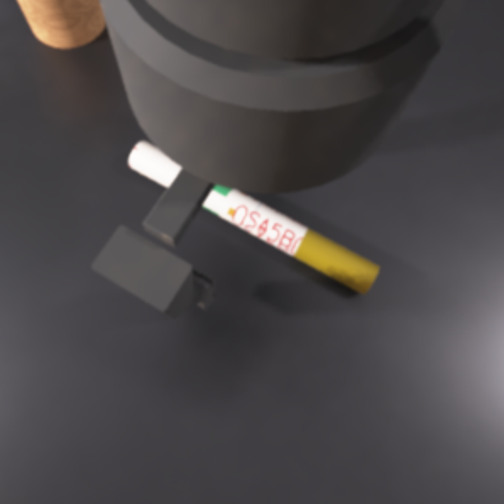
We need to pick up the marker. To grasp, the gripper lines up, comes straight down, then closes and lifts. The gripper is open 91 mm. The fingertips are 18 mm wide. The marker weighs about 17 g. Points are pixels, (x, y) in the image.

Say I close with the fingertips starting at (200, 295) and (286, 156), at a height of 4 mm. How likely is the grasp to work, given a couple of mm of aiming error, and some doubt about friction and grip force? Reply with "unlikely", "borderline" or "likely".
likely
